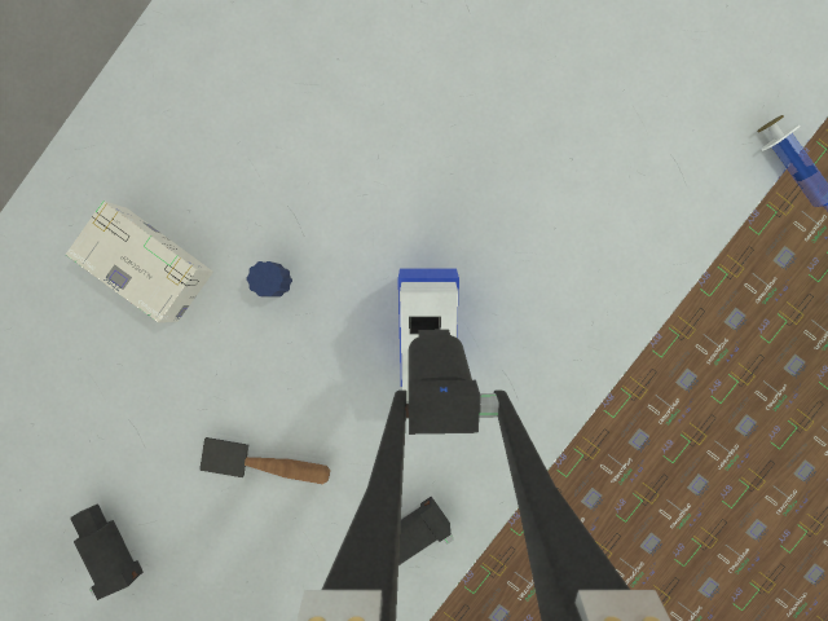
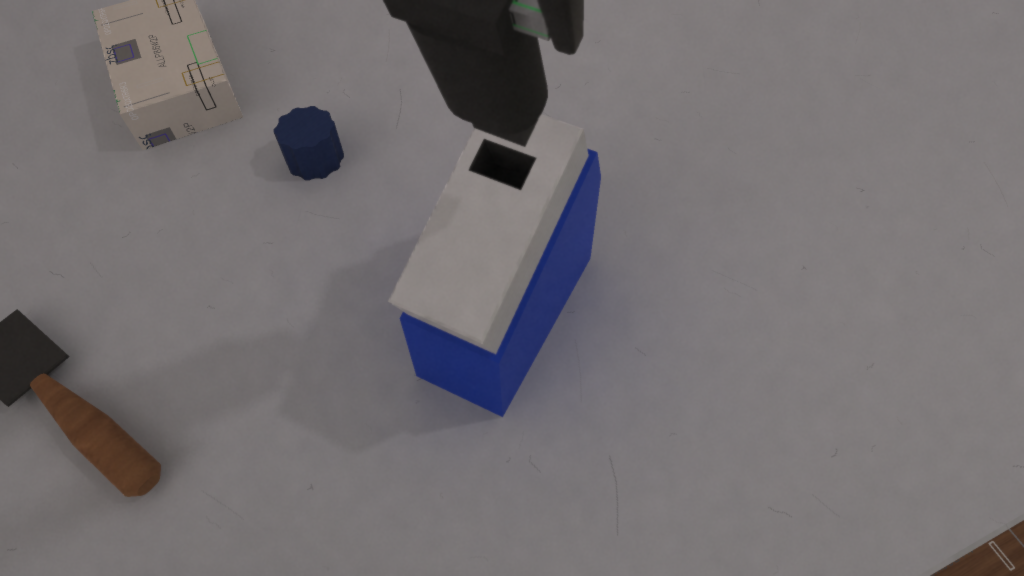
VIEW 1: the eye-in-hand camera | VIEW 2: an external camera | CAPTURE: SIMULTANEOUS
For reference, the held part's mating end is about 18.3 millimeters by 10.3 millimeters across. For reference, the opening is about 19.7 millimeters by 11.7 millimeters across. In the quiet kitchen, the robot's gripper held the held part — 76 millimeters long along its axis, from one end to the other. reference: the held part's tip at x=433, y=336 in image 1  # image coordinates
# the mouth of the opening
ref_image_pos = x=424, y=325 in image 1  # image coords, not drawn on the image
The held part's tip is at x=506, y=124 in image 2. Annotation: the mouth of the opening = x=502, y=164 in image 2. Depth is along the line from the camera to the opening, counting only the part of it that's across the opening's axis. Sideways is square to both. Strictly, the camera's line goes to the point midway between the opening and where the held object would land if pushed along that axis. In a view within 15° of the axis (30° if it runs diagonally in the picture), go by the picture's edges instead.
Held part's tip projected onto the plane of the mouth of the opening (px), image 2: x=520, y=158
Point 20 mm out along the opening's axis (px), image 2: x=490, y=139
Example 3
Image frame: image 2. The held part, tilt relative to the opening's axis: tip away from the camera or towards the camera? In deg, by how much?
1° away
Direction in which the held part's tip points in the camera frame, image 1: [-0.03, -0.39, 0.92]
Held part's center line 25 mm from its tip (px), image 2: x=493, y=85
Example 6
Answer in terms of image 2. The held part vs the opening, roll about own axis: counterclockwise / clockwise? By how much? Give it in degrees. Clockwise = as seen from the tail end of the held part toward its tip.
0°
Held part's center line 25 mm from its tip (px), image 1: x=436, y=357
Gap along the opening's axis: 26.0 mm
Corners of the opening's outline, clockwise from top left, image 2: x=484, y=140, x=534, y=158, x=520, y=187, x=470, y=169
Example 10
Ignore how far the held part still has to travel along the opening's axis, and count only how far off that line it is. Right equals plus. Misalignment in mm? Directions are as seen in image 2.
6.6 mm
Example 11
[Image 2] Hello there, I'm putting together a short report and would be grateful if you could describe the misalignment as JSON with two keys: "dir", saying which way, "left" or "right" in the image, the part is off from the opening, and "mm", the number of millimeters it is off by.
{"dir": "right", "mm": 6.6}
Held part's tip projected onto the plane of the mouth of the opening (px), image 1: x=432, y=319
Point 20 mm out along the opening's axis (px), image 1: x=425, y=338
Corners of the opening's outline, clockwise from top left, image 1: x=410, y=317, x=439, y=317, x=439, y=333, x=410, y=333
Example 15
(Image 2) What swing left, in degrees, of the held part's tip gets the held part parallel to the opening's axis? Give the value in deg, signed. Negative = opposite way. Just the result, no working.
-1
